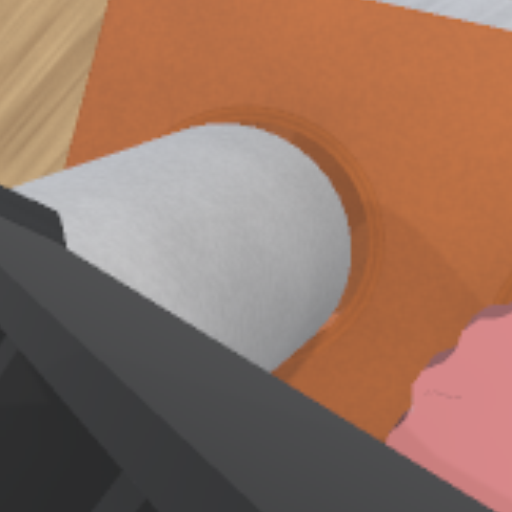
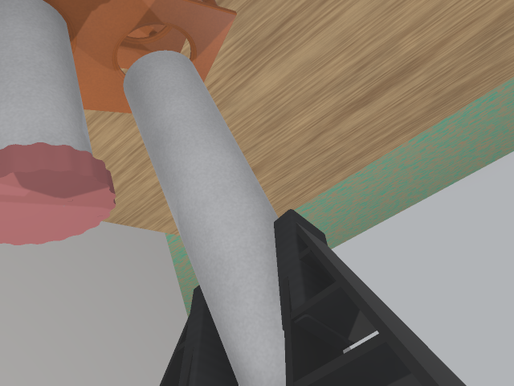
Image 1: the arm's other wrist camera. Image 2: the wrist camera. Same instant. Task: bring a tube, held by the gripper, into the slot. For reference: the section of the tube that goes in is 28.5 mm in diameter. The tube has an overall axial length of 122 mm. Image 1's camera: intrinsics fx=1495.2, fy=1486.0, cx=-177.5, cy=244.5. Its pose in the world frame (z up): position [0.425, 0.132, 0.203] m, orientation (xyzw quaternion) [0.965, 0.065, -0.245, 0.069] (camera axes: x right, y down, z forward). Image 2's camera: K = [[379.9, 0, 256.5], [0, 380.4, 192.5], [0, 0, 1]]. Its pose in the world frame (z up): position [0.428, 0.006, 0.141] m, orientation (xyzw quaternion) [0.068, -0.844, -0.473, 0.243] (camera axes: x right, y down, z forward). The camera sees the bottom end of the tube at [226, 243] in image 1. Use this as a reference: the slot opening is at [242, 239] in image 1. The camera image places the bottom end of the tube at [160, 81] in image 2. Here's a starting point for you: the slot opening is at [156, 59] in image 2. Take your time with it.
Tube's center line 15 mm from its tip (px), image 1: [183, 268]
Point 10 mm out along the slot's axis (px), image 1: [222, 247]
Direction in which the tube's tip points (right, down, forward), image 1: [0.53, -0.18, 0.83]
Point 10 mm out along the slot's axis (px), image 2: [162, 76]
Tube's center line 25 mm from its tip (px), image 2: [181, 126]
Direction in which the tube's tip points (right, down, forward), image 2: [-0.42, -0.77, 0.47]
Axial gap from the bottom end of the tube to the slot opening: 11.9 mm
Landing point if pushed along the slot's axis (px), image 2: [153, 60]
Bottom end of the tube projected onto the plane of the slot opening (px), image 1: [250, 234]
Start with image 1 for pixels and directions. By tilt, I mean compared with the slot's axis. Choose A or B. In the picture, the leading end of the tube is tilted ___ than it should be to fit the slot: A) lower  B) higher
B
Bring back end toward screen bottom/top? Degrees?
Toward screen top, 5°
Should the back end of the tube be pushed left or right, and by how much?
Right, 4°
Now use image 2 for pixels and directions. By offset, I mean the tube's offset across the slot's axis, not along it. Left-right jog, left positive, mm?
-1.1 mm
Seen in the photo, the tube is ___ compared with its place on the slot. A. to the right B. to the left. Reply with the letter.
B
